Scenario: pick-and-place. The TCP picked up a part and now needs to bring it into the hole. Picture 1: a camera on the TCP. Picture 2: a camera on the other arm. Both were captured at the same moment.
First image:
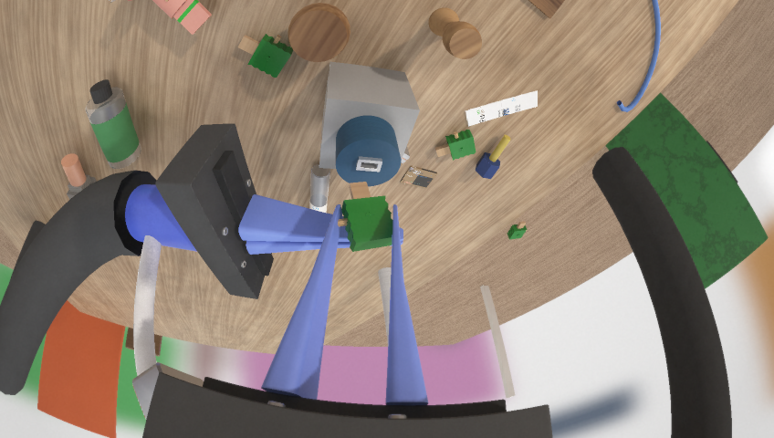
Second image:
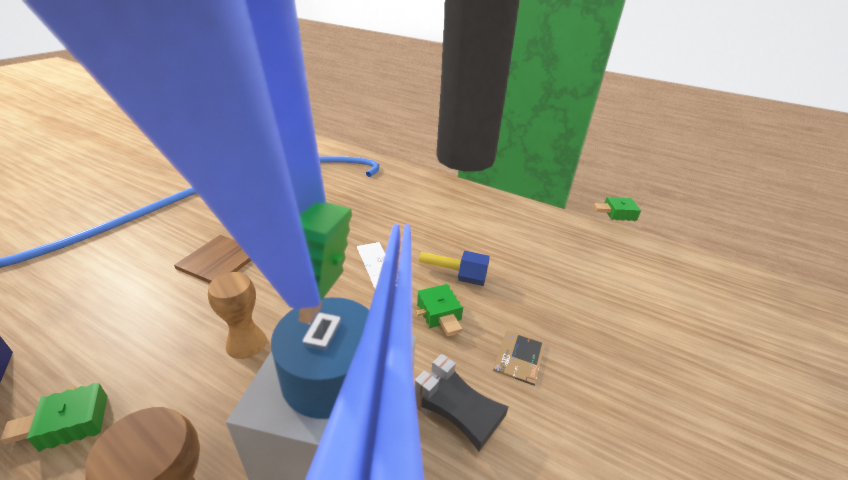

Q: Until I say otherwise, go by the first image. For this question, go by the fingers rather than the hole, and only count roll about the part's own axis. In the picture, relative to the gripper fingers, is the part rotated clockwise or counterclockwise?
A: It's rotated clockwise.
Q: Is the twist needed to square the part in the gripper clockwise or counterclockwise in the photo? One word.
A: counterclockwise
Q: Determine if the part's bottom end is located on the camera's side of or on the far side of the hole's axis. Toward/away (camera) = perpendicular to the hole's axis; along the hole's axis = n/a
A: Camera's side
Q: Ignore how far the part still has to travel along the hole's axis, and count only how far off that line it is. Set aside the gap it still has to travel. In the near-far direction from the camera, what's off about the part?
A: It's too near the camera.
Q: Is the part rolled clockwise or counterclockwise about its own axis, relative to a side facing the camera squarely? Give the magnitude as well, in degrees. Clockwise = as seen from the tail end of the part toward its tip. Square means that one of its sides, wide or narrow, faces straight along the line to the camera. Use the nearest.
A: Clockwise, 18.8°
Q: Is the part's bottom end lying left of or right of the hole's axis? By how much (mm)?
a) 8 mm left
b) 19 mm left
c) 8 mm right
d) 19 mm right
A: a
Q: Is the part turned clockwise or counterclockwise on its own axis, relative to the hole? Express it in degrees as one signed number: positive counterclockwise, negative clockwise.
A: 0.4
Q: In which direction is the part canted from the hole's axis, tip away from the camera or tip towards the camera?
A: Towards
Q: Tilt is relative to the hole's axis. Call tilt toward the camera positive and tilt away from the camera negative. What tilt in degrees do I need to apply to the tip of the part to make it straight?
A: -9.7°
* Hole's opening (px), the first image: [369, 165]
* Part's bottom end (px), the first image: [357, 184]
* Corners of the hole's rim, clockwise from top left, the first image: [361, 162], [378, 164], [376, 168], [360, 167]
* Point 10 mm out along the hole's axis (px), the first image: [370, 178]
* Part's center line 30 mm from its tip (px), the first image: [371, 233]
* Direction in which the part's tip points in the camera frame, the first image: [-0.27, -0.86, 0.43]
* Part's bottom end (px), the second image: [310, 315]
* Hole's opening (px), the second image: [322, 328]
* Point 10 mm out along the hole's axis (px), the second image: [319, 309]
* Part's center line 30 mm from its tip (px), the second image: [319, 234]
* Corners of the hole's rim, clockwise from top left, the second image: [322, 318], [332, 320], [321, 340], [311, 337]
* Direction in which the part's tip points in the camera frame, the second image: [-0.21, 0.88, 0.43]
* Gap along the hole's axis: 15 mm
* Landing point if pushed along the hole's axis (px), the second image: [314, 345]
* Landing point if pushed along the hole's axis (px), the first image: [356, 165]
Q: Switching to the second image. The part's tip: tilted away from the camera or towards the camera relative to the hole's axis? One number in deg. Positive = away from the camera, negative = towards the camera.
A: -6.7
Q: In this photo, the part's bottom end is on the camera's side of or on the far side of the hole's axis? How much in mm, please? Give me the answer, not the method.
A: Camera's side, 7 mm
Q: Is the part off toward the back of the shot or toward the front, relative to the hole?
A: Toward the front
